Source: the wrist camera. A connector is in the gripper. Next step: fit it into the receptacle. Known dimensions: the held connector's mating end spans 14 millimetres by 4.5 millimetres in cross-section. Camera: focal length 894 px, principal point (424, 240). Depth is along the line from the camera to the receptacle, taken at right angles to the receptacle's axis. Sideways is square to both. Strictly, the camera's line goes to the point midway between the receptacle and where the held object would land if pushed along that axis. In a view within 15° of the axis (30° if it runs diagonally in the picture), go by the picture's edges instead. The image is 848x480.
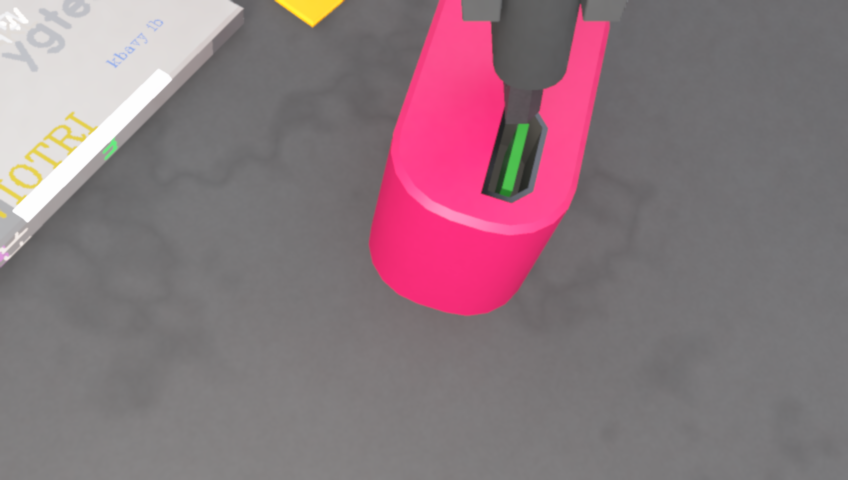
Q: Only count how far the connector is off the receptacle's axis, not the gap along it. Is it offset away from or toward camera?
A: Away

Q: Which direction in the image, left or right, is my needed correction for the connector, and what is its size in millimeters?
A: Right, 3.3 mm

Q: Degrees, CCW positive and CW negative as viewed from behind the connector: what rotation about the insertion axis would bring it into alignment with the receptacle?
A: -15°

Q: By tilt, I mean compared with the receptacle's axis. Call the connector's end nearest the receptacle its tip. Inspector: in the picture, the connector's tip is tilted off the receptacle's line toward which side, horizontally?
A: Right
